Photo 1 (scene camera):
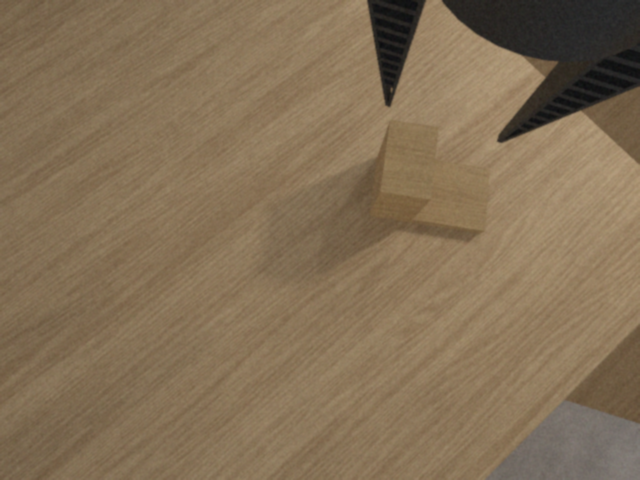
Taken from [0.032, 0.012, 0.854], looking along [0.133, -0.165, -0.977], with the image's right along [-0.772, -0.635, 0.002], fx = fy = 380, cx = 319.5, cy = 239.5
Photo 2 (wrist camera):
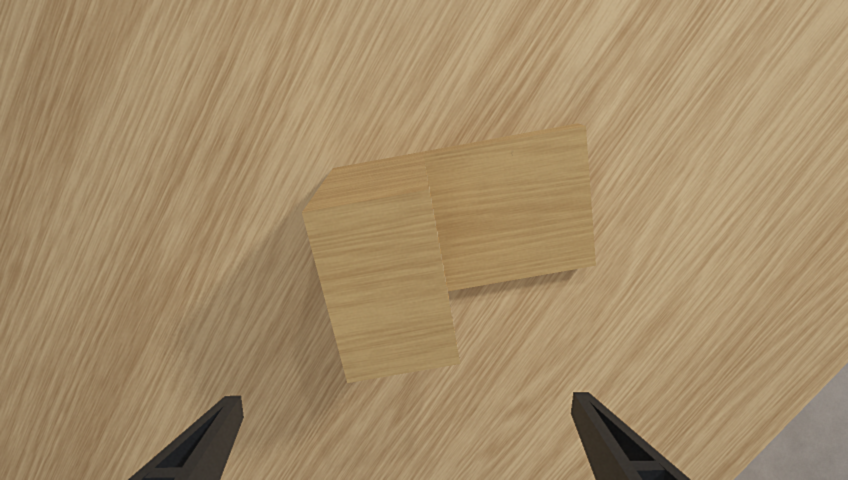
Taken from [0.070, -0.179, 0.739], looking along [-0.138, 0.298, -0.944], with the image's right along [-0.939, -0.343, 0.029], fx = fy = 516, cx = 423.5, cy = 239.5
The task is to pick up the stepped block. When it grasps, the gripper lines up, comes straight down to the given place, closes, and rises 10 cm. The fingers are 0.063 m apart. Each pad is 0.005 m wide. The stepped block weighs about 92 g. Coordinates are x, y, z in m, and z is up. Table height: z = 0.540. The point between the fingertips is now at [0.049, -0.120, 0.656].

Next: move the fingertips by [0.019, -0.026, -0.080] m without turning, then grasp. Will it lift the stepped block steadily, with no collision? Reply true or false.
false

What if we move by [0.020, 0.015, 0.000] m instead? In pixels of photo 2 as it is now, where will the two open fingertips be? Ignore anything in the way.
[120, 440] and [446, 436]

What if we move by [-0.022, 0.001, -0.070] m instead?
[374, 290] and [567, 289]

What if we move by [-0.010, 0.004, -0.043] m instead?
[320, 329] and [550, 328]
